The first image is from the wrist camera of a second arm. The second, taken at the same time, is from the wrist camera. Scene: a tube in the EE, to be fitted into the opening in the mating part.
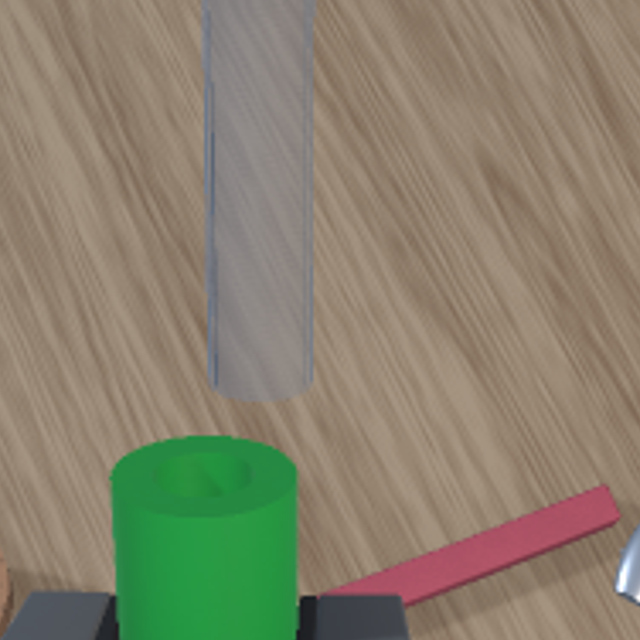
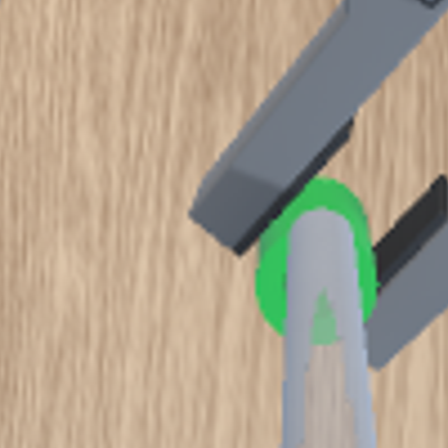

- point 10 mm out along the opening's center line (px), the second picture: (317, 307)
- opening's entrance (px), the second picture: (316, 286)
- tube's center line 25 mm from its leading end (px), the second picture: (323, 292)
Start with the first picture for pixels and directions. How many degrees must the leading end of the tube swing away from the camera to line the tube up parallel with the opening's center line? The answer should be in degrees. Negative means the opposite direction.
0
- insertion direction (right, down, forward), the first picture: [-0.01, 0.94, 0.34]
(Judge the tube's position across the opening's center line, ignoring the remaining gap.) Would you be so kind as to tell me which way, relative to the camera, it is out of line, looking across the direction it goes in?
Toward the camera
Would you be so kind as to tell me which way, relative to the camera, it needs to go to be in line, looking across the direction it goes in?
Away from the camera
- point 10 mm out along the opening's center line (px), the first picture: (200, 363)
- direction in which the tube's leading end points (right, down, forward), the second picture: [0.00, -0.26, 0.97]
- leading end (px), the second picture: (321, 240)
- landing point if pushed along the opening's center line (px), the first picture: (262, 513)
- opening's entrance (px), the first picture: (203, 474)
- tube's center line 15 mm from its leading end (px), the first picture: (259, 192)
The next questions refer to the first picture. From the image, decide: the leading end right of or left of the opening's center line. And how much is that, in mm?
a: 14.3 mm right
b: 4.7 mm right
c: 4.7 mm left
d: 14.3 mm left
b
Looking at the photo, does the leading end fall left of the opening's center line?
no
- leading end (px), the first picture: (260, 381)
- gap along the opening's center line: 11.4 mm
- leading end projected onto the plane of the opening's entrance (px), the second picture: (320, 220)
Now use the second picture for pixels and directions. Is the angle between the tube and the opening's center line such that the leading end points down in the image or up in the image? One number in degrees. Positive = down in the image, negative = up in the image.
0
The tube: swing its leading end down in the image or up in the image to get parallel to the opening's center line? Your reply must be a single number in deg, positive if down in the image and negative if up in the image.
0
